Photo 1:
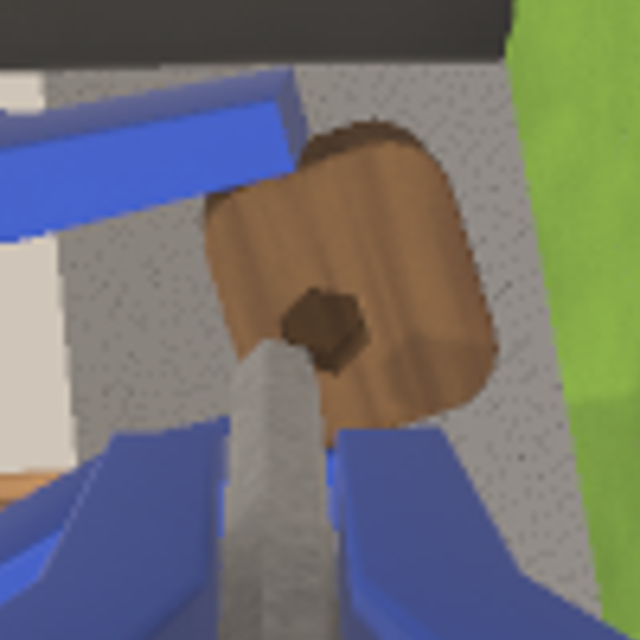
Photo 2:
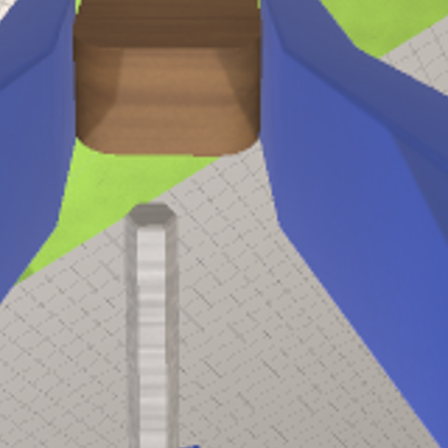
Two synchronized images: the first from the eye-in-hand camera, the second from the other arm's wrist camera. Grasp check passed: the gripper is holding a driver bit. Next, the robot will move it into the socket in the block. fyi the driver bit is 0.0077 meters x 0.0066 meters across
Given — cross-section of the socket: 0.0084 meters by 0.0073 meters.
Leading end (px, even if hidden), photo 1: (276, 379)
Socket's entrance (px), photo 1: (325, 331)
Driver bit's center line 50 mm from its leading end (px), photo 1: (279, 576)
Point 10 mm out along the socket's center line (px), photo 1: (333, 356)
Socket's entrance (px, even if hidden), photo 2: (152, 123)
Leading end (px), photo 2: (151, 214)
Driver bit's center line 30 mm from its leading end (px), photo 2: (153, 392)
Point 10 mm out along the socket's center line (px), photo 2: (153, 184)
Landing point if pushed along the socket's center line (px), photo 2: (150, 143)
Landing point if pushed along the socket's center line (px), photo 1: (270, 349)
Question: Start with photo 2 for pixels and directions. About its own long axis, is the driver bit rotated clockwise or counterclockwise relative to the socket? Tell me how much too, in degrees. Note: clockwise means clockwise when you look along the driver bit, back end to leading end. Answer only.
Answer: Clockwise, 2.8°
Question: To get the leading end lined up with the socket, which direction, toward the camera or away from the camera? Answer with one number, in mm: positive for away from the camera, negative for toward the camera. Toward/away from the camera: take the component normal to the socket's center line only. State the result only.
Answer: 5
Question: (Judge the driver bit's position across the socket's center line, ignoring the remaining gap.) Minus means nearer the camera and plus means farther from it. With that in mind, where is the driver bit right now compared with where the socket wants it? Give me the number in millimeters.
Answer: -5 mm
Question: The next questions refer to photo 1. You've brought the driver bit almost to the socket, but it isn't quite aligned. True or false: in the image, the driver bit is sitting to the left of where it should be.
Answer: True
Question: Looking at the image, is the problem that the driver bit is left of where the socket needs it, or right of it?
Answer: It's left of it.
